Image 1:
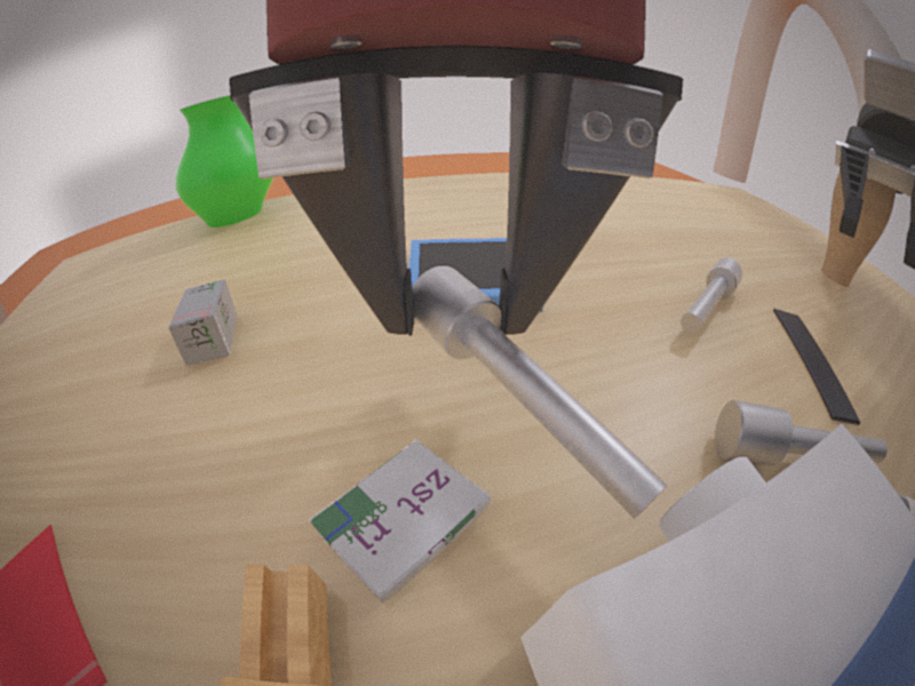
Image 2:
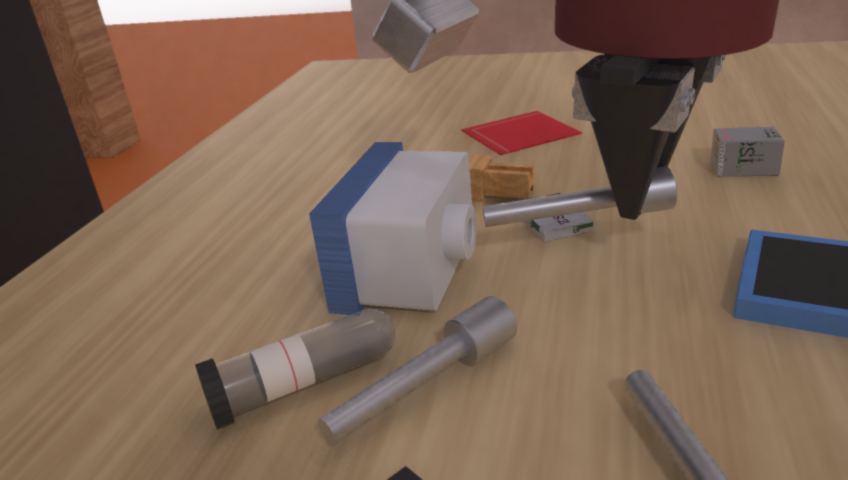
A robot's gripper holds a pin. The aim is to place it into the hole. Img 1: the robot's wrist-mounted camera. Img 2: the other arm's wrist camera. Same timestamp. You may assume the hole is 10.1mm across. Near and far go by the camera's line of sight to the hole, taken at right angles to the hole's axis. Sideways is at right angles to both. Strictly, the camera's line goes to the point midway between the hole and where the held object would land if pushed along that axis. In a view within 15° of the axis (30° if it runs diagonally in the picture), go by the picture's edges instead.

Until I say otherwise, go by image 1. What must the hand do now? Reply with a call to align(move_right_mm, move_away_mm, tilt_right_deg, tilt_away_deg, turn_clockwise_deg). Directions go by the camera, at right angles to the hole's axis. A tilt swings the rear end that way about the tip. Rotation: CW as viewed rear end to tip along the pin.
align(9.2, 8.0, 12, 14, 0)
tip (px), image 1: (651, 502)
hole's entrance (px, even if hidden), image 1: (703, 493)
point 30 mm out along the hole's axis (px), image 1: (628, 390)
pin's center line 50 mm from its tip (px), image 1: (488, 344)
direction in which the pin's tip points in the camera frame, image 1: [0.54, 0.56, -0.62]
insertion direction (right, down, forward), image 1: [0.25, 0.59, -0.76]
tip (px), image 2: (484, 216)
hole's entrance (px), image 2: (470, 231)
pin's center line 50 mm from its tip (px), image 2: (608, 197)
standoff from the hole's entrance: 2.9 mm
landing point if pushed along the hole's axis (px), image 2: (477, 216)
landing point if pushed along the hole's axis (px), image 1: (658, 515)
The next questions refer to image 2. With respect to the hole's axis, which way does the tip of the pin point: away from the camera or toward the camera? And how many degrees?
toward, 15°
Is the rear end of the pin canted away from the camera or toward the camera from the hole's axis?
away
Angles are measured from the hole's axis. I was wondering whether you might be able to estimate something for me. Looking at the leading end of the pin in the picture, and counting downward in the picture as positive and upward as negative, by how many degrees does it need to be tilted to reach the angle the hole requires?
-12°
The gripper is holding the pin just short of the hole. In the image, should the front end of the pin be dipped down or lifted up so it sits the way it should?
up
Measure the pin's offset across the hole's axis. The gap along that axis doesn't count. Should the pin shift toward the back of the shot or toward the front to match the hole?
Toward the front
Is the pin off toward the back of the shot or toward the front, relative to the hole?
Toward the back
